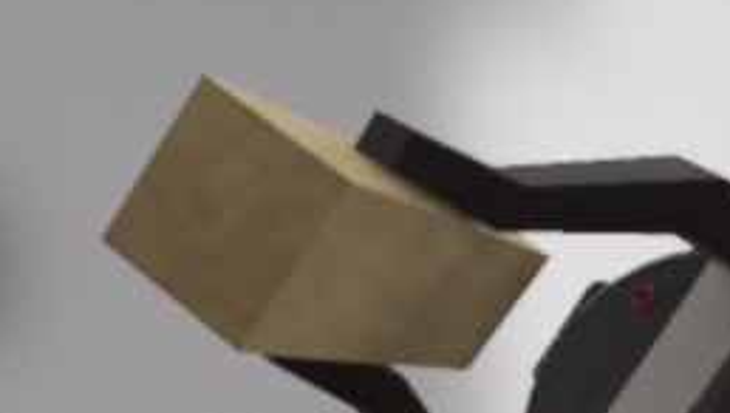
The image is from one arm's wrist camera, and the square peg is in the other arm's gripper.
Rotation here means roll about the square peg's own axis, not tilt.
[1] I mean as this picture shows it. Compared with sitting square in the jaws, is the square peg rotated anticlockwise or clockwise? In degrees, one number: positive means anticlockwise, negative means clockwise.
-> -4
